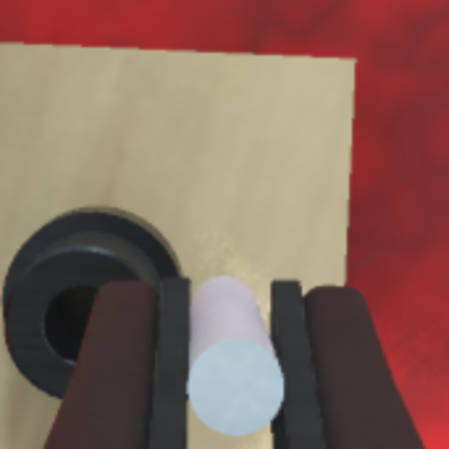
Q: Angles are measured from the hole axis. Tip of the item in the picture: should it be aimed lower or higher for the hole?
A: higher
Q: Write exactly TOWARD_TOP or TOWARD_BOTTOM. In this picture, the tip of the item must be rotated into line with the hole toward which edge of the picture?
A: TOWARD_TOP
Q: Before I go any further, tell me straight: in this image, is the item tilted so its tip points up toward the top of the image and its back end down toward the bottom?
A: No
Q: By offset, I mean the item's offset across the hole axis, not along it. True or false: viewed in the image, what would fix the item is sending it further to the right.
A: False
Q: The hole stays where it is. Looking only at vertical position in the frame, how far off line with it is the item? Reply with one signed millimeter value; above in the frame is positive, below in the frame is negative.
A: +5.4 mm
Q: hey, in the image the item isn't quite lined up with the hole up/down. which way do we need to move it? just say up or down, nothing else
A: down
